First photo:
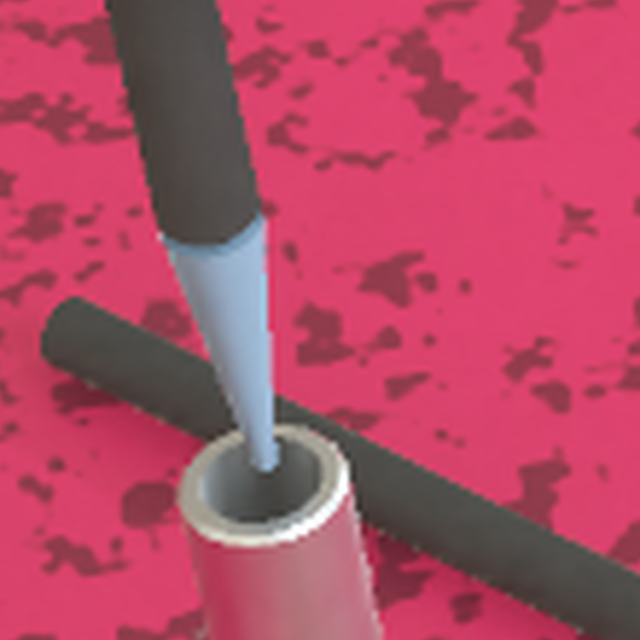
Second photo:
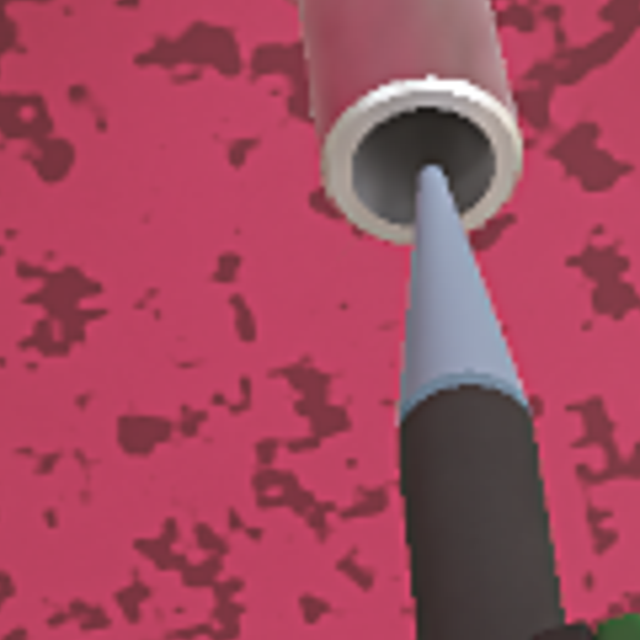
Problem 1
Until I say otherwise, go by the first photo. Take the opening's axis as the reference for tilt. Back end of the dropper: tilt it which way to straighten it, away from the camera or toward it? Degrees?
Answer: Toward the camera, 2°
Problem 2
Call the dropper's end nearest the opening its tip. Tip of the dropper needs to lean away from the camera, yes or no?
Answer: Yes
